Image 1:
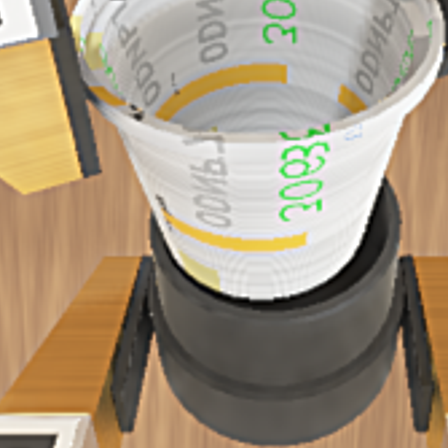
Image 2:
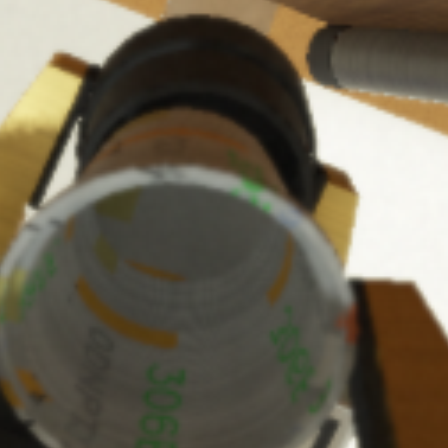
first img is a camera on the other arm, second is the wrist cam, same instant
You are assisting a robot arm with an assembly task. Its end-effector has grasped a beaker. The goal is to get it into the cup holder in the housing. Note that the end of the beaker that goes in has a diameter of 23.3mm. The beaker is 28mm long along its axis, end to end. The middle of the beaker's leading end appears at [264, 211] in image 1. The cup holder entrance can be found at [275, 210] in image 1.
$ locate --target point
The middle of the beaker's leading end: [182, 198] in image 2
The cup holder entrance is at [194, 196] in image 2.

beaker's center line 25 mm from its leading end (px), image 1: [259, 37]
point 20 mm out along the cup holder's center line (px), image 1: [273, 78]
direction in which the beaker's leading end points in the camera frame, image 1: [-0.01, 0.79, 0.62]
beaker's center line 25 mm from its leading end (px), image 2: [173, 318]
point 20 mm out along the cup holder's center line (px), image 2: [190, 285]
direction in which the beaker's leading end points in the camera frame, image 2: [0.01, -0.25, 0.97]
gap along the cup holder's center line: 1 mm
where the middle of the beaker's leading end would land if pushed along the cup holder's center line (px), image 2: [183, 196]
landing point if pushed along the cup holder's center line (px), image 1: [264, 214]
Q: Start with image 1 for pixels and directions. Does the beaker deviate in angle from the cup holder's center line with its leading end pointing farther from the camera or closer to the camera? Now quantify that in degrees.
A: farther, 0.3°
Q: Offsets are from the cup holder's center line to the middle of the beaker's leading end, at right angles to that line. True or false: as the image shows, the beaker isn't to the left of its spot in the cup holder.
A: False
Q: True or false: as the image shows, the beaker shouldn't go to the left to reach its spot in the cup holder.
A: True
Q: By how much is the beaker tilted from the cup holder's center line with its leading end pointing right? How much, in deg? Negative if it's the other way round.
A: 0.0
